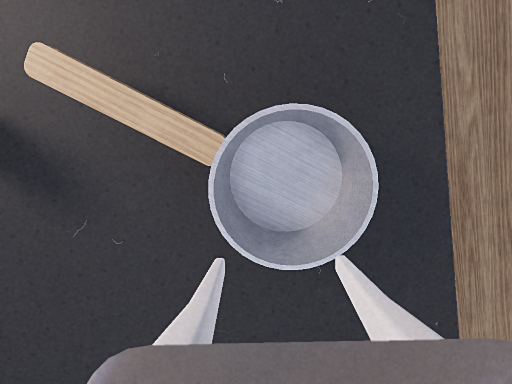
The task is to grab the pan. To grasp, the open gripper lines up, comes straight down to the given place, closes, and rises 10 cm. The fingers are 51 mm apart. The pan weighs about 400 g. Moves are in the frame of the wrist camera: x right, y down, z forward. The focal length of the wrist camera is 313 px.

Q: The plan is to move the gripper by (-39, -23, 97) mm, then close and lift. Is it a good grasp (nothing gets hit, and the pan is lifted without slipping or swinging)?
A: No.
